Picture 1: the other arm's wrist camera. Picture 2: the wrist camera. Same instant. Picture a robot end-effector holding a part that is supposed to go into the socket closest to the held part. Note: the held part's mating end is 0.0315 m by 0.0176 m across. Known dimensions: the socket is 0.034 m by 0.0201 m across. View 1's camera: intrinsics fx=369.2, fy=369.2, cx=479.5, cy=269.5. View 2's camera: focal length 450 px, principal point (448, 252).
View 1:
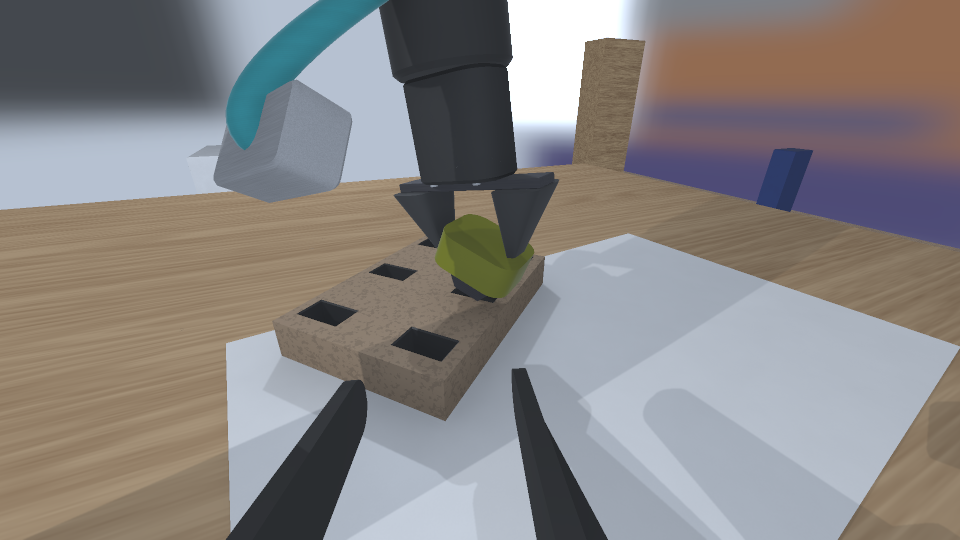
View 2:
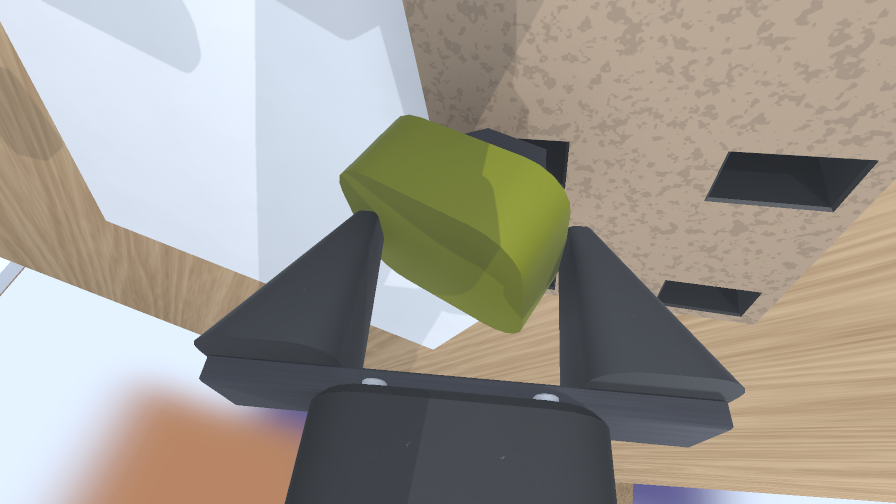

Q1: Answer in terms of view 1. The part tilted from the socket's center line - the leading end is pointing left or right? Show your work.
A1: Leading end at (469, 290)
30 mm back along its center line: (482, 259)
If it were straight, that would be at (469, 253)
The difference has a component of 13.4 px right
At about 1.41 px/mm, that's 13.4 / 1.41 = 9.5 mm
Its tail end leans asin(9.5 / 30) = 18° that way, so its leading end points left
=> Left
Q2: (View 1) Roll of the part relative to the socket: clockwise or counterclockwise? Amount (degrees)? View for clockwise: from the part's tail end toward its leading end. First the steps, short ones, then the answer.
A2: Across its leading end, its midline runs from (458, 283) to (480, 297)
Matched to the socket, that would run from (458, 283) to (481, 297)
So it's rolled about 1° clockwise
=> 1° clockwise
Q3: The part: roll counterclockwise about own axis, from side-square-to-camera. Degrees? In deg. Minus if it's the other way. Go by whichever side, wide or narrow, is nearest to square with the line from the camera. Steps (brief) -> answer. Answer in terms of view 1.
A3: Across its leading end, its midline runs from (458, 283) to (480, 297)
Square to the camera, that would run from (456, 285) to (482, 296)
So it's rolled about 16° clockwise
=> -16
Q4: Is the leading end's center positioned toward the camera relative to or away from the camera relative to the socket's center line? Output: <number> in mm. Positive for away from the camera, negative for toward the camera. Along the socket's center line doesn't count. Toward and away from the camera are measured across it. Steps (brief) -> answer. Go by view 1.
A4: View 1: leading end at (469, 290), socket at (477, 291)
View 2: leading end at (516, 151), socket at (513, 162)
Let g be the gap along the axis, d the offset away from view 1's camera, and s the offset to the right in view 1
s ≈ -6.2 mm
In view 1 it looks 0.4 mm out along the axis: 0.88 g + 0.48 d + 0.01 s = 0.4
In view 2 it looks 0.2 mm across the axis (right is positive): 0.61 d - 0.79 s = 0.2
Solving: g = 4.7 mm, d = -7.7 mm
=> -7.7
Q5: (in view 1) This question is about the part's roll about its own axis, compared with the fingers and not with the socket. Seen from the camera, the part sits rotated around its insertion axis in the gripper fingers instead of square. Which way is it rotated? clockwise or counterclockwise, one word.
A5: counterclockwise
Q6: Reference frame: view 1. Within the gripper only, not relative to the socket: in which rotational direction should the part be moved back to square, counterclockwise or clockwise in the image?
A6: Clockwise
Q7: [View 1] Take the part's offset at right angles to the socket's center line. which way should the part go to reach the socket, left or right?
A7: right
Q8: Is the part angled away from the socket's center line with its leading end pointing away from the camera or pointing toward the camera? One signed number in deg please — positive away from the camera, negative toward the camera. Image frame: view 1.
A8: 10
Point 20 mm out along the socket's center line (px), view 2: (502, 207)
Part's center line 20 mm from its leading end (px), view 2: (482, 194)
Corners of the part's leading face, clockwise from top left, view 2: (488, 127), (546, 149), (544, 175), (489, 154)
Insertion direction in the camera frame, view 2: [0.24, -0.82, 0.51]
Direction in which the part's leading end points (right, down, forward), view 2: [0.57, -0.72, 0.39]
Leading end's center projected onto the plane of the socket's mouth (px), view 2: (518, 141)
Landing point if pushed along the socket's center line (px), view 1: (469, 296)
